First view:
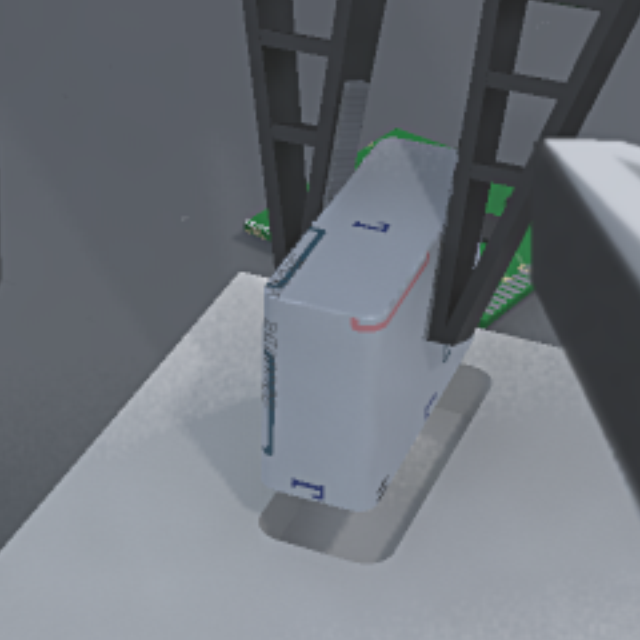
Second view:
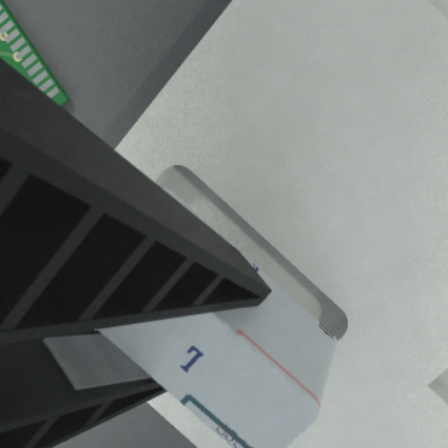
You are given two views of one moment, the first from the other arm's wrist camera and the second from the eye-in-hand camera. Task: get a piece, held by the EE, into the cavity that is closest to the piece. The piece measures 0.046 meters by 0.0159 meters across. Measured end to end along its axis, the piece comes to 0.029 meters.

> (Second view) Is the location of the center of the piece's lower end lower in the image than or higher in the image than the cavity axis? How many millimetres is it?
Lower, 2 mm
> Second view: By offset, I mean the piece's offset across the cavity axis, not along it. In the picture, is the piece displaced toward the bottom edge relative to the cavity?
Yes
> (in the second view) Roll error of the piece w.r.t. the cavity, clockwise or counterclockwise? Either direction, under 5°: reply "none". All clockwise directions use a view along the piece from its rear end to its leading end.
none
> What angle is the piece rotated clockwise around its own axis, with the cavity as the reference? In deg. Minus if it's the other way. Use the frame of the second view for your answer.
-1
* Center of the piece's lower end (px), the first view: (373, 405)
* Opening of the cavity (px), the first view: (381, 447)
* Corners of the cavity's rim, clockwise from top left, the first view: (379, 343), (499, 372), (383, 570), (248, 531)
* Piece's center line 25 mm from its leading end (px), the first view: (380, 249)
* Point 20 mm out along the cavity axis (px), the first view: (387, 326)
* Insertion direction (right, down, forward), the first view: [-0.01, 0.88, 0.48]
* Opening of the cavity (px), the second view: (236, 272)
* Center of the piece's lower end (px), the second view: (227, 291)
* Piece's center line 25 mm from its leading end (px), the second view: (191, 338)
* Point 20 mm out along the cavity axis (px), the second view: (211, 304)
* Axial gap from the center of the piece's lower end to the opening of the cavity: 7 mm
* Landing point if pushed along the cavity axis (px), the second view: (236, 280)
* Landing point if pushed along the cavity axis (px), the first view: (371, 449)
